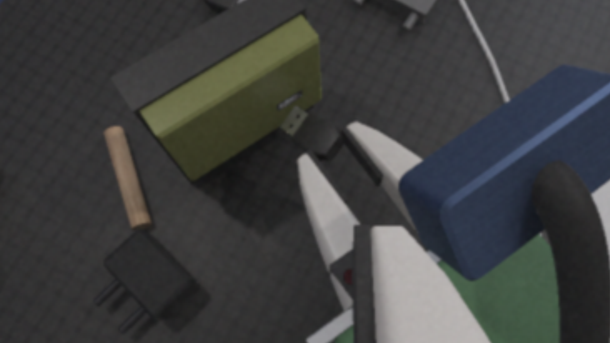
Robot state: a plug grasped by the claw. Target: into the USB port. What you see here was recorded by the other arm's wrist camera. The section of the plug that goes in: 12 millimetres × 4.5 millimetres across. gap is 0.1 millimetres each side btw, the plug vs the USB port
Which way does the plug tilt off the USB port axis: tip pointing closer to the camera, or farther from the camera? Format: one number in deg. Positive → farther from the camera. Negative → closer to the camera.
24
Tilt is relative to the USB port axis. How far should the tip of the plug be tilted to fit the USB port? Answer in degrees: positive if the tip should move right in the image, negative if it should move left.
+14°
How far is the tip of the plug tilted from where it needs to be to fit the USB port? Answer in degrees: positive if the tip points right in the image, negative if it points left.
-14°
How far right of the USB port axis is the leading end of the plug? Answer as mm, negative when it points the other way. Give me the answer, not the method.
-4.8
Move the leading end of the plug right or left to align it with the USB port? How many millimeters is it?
right, 4.8 mm
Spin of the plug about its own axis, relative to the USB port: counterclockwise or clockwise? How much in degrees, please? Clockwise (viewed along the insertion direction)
Unclear from this view: probably between 1 degree clockwise and 29 degrees counterclockwise. A closer look or another angle would help.
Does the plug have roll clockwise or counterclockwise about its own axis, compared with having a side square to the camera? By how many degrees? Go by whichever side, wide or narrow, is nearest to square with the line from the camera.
Unclear from this view: somewhere between 17 degrees clockwise and 13 degrees counterclockwise. I'd look again from closer, or from another side.
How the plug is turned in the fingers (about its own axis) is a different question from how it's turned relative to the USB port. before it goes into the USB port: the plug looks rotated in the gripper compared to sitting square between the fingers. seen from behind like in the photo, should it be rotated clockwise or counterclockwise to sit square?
clockwise
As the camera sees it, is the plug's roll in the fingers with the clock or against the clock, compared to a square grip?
against the clock
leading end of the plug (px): [290, 118]
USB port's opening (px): [289, 100]
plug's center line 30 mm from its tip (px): [331, 146]
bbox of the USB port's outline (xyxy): [278, 91, 301, 109]
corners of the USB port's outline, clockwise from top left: [278, 105], [300, 91], [301, 95], [279, 109]
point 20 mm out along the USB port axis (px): [314, 133]
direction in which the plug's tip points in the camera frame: [-0.64, -0.47, 0.60]
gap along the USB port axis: 6.6 mm
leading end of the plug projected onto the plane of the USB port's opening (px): [282, 107]
